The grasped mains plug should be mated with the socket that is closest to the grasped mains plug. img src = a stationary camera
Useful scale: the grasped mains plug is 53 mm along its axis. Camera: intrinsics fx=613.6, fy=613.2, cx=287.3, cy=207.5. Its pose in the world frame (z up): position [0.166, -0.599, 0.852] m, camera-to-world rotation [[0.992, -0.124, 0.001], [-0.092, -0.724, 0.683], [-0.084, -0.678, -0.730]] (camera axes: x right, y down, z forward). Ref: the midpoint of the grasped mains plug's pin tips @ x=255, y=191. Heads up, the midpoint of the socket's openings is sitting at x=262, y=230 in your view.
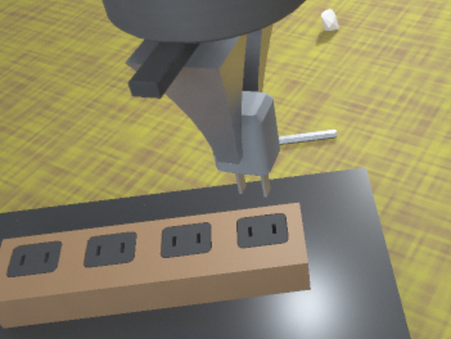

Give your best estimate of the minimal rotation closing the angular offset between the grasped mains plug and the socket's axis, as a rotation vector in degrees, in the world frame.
[3, 1, 0]
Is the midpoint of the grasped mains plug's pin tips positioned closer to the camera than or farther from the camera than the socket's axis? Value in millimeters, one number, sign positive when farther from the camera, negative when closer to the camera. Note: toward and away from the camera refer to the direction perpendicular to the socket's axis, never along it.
+0.1
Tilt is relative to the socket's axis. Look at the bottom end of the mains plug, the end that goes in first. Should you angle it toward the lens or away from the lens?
away
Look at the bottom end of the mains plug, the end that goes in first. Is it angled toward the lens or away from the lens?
toward
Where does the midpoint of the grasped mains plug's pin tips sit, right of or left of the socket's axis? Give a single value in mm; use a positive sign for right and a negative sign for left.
-0.1
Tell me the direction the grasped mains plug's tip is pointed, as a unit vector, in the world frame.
[0.01, -0.05, -1.00]
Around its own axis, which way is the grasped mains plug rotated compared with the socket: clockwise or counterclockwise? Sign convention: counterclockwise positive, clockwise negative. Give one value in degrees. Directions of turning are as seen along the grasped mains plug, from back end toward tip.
-21
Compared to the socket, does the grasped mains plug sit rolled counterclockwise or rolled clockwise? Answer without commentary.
Clockwise
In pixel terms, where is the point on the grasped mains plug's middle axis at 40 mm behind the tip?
x=242, y=126
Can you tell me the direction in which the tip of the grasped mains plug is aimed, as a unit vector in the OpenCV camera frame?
[0.10, 0.71, 0.70]
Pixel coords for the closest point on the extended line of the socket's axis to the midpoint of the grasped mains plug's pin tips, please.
x=255, y=191
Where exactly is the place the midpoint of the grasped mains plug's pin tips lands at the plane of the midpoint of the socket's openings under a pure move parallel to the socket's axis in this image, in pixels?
x=261, y=230
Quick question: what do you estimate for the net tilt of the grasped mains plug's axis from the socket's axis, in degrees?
3°
